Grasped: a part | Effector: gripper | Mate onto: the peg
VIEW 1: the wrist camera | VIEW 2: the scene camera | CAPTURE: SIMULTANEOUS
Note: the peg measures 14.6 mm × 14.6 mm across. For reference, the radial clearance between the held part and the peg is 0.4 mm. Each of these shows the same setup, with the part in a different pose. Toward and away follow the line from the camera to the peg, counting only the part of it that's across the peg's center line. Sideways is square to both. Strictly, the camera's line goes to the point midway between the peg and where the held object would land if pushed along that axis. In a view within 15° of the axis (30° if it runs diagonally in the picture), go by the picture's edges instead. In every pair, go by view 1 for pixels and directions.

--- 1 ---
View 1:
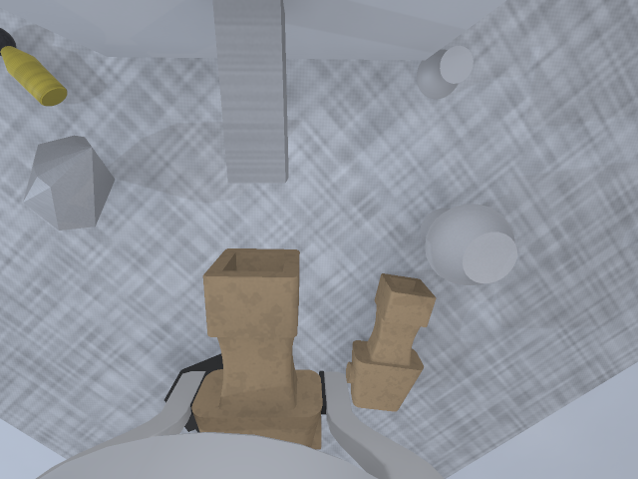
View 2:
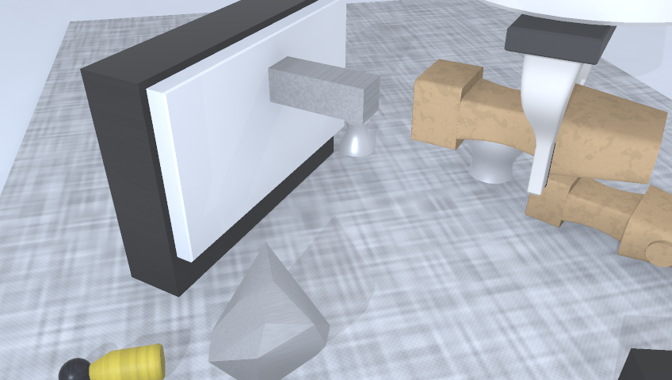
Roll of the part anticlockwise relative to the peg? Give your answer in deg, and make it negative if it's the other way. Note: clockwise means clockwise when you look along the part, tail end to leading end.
0
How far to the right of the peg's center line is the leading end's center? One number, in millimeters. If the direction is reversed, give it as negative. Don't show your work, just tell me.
-2.2
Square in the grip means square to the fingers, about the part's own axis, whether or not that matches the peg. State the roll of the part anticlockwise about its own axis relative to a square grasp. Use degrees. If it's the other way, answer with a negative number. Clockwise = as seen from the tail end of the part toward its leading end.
0
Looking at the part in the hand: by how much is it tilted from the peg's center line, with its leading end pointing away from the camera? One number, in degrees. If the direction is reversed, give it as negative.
1
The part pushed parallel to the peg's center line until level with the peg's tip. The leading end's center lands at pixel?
(252, 182)

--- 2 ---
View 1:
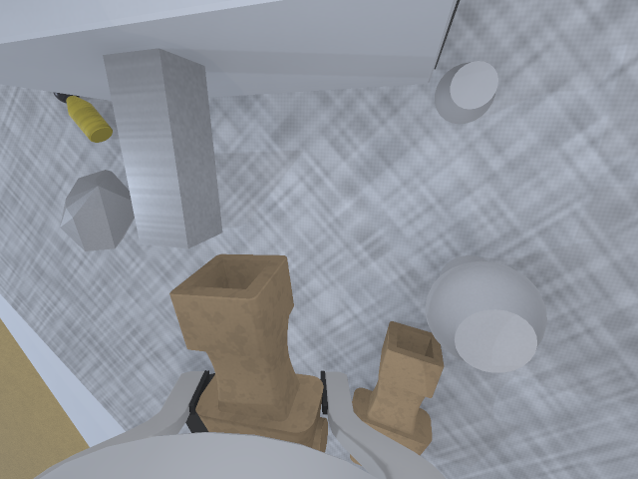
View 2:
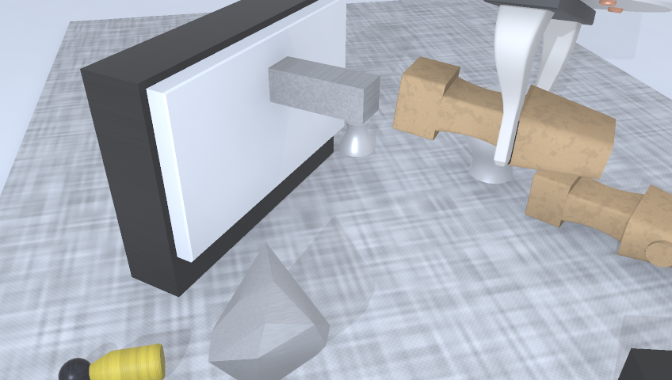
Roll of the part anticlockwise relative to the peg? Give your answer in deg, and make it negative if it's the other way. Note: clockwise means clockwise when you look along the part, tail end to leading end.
-2
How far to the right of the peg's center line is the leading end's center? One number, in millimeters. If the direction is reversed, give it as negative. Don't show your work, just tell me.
11.2
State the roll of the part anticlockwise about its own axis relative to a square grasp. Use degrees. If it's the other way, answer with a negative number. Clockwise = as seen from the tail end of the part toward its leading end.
16
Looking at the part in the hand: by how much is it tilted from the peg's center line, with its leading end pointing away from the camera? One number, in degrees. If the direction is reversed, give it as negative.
-2
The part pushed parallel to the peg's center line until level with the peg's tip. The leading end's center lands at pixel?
(229, 241)

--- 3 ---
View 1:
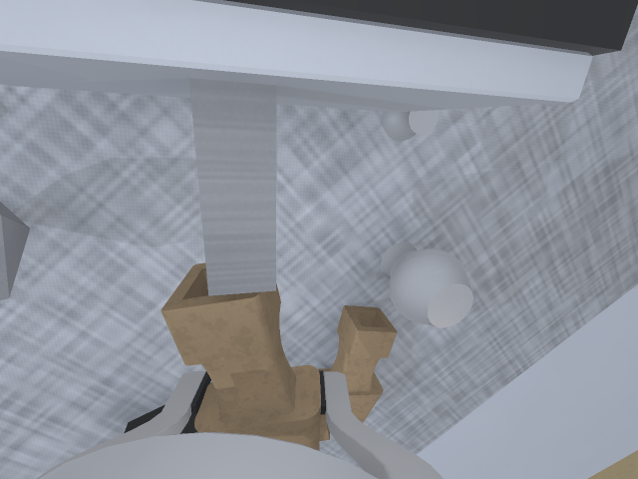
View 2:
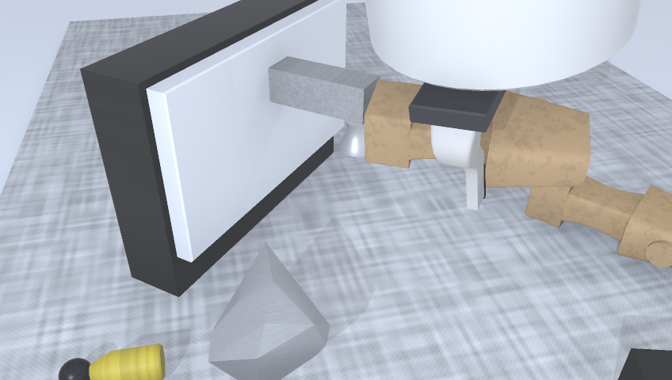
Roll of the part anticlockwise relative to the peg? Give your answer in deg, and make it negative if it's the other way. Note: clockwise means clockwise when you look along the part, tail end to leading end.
12
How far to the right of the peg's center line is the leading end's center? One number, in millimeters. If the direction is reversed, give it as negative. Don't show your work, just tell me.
-5.2
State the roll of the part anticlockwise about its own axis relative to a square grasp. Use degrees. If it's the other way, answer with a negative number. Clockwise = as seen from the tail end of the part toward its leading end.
0
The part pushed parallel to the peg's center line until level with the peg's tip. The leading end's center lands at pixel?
(220, 268)

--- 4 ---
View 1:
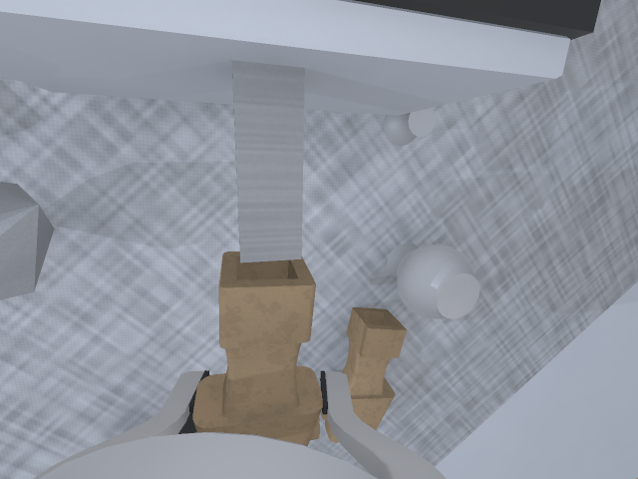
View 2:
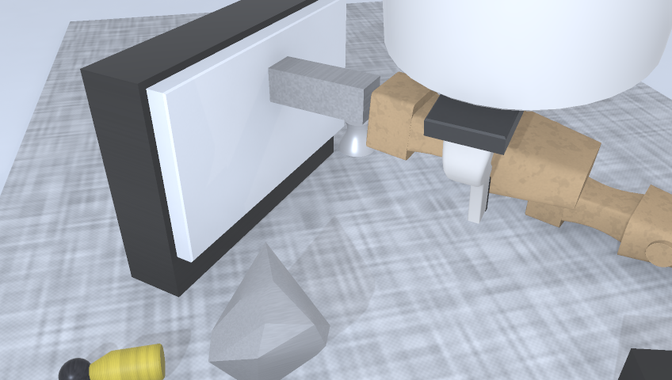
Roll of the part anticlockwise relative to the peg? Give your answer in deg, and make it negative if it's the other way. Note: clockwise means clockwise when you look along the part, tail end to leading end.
1
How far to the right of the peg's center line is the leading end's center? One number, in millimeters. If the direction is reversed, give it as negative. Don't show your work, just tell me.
-0.8
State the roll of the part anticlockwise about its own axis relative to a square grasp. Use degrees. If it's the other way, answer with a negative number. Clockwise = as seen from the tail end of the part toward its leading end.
-12
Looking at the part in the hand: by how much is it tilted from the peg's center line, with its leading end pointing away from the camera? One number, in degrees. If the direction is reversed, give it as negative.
-3
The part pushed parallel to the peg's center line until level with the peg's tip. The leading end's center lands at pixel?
(265, 249)

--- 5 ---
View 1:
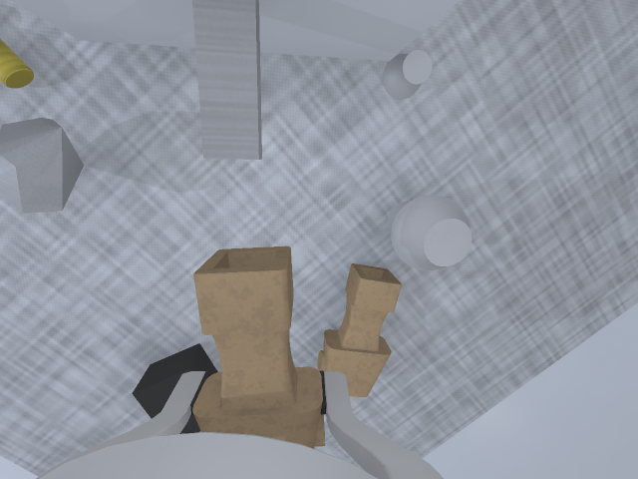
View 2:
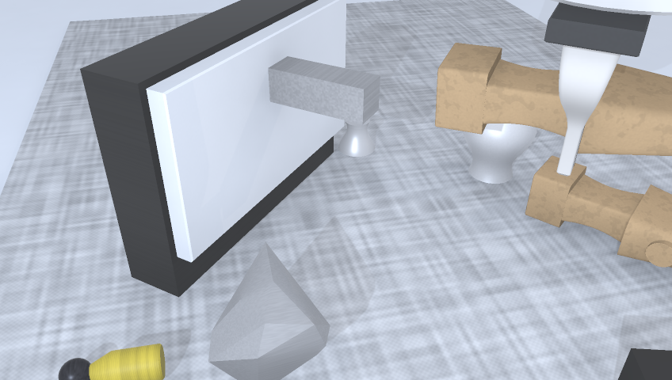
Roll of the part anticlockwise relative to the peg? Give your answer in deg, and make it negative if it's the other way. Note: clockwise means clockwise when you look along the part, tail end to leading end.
5
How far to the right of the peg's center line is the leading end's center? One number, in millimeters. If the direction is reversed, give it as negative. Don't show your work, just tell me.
2.4
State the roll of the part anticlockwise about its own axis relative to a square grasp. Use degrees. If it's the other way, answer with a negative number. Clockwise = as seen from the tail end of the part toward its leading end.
0
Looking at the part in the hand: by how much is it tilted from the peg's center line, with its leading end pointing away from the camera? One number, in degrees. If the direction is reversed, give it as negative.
3
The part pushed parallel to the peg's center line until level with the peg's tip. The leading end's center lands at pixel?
(244, 159)
